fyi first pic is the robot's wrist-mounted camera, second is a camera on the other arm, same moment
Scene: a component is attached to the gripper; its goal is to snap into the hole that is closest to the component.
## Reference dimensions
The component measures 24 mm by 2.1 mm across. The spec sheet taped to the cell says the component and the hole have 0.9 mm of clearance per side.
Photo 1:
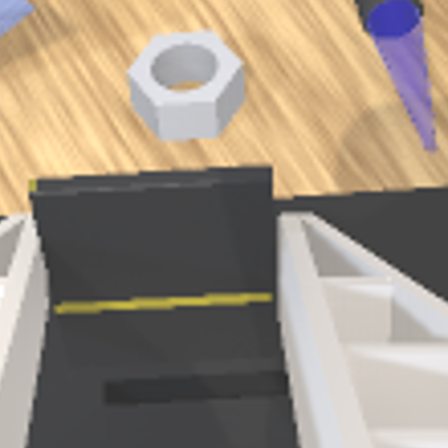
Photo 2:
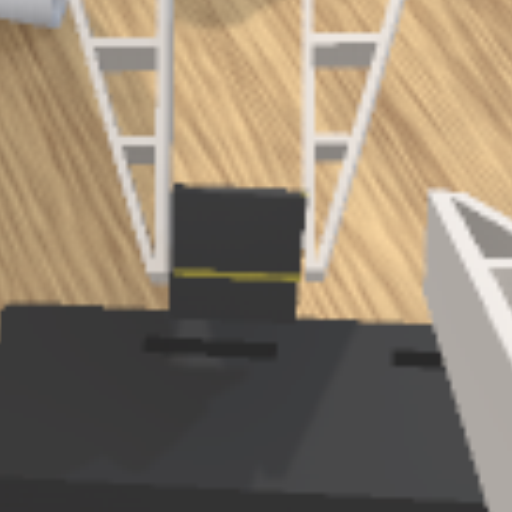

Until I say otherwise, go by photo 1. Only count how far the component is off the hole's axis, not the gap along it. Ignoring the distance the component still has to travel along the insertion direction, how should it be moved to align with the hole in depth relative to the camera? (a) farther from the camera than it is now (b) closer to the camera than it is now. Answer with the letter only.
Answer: a
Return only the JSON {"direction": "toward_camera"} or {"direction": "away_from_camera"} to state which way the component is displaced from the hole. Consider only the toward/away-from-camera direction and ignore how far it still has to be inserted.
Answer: {"direction": "toward_camera"}
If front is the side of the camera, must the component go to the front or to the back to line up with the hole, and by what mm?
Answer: To the back, 1.3 mm.
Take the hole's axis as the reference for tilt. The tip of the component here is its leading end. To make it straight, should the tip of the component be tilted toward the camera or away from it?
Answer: The tip should be tilted 8.3° toward the camera.
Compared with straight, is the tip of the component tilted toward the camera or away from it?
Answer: The tip is tilted 8.3° away from the camera.
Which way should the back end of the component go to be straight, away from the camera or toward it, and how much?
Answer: Away from the camera, 8.3 degrees.
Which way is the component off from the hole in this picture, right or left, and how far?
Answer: Left, 3.8 mm
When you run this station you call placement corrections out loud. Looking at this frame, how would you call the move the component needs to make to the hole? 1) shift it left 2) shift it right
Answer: 2
